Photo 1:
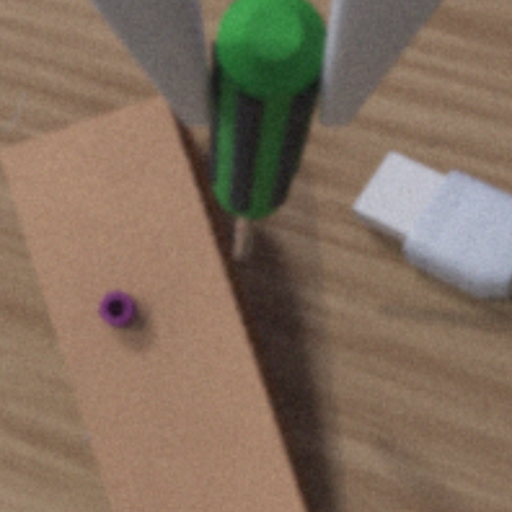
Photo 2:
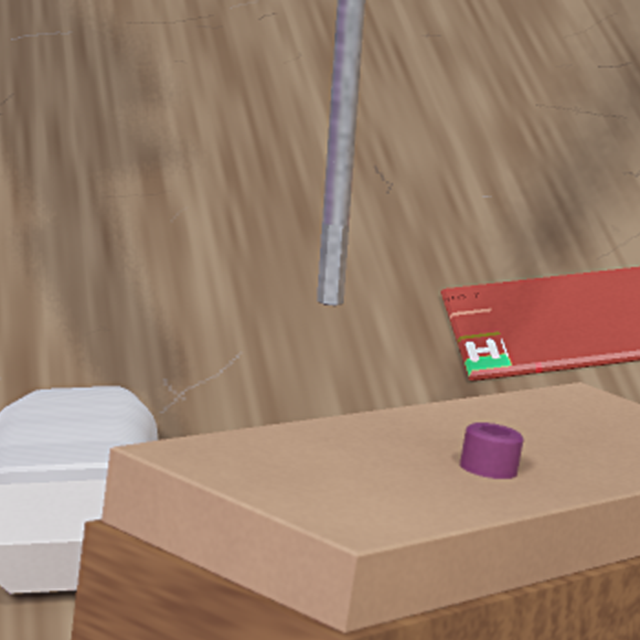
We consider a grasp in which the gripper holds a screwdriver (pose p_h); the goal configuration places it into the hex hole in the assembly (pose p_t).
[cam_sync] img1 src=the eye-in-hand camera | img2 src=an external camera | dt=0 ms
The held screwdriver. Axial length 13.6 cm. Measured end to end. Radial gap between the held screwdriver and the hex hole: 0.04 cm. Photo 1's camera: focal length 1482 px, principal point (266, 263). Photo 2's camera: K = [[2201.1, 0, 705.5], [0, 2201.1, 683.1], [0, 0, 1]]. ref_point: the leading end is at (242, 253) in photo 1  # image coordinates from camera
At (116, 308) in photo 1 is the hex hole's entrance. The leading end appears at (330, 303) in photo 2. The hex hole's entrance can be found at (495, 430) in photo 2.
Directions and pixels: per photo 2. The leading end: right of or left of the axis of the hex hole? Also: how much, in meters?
Left, 0.0225 m
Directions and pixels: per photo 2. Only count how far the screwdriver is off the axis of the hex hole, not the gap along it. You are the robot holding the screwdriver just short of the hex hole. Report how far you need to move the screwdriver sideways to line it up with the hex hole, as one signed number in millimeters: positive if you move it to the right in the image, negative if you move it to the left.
+22.5 mm
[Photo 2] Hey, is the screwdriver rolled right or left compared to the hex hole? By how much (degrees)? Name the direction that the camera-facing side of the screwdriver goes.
Unclear from this view: probably between 39° left and 7° left. A closer look or another angle would help.
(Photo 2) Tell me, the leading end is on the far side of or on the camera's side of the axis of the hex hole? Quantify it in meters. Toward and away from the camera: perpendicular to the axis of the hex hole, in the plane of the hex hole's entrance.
Far side, 0.0161 m
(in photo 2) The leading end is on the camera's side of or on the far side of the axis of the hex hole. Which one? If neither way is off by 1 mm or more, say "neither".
Far side
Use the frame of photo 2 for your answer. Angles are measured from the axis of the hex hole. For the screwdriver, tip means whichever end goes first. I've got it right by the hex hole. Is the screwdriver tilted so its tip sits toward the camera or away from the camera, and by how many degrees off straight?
Tip toward the camera, 3°
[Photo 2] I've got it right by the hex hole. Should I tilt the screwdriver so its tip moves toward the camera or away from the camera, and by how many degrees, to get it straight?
Tip away from the camera, 3°
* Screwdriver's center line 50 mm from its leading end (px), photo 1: (249, 200)
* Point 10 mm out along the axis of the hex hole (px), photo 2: (510, 351)
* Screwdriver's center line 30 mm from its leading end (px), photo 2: (347, 57)
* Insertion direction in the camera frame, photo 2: [-0.21, 0.91, 0.35]
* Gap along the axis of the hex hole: 0.0080 m
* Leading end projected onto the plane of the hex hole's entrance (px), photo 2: (320, 365)
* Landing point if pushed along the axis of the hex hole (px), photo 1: (244, 259)
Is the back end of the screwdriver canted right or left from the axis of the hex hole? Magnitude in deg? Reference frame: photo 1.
Right, 5°
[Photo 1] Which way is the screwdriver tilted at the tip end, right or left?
Left
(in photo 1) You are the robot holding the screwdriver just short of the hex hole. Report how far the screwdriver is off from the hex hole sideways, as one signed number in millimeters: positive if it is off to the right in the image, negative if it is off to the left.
+25.9 mm
